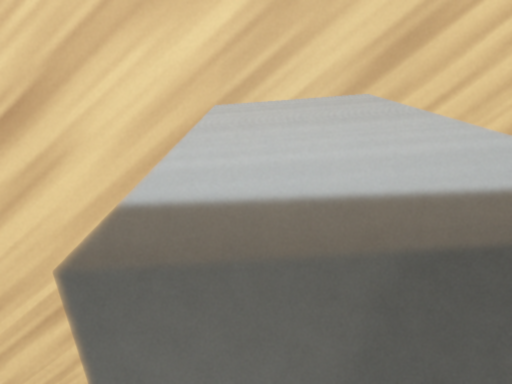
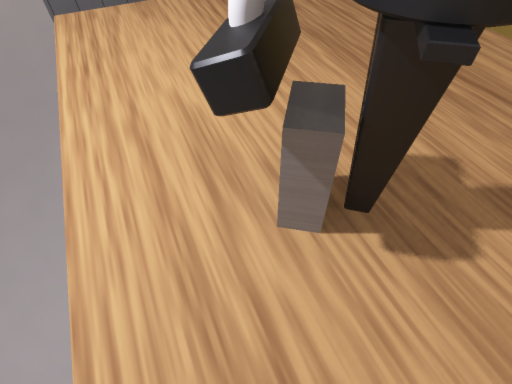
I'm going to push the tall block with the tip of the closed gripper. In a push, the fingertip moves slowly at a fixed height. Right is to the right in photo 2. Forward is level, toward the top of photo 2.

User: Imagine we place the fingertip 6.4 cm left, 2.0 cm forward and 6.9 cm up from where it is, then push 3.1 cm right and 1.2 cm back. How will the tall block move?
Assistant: It starts to tip over.
